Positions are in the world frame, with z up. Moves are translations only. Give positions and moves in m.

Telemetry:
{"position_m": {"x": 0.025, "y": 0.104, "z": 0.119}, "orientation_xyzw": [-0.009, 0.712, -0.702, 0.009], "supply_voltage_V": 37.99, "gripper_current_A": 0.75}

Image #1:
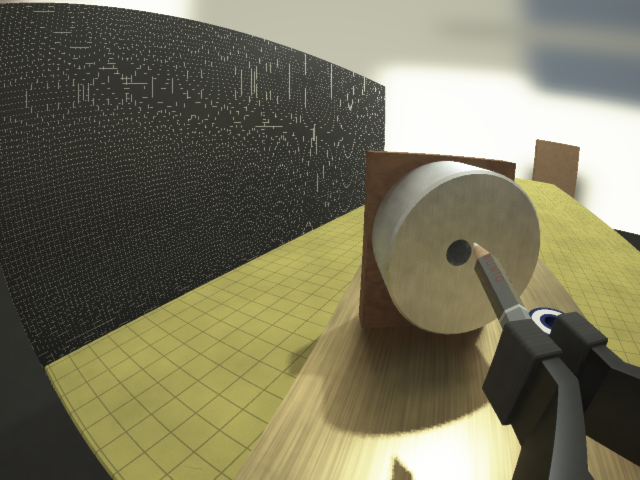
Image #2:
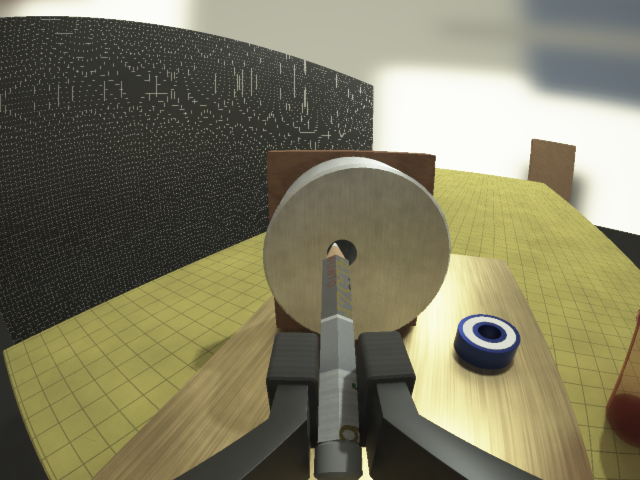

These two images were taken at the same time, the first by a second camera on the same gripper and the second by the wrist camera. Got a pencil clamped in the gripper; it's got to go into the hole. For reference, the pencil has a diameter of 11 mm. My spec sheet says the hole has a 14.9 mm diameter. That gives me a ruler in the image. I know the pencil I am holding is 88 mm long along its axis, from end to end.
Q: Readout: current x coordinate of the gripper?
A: 0.025 m
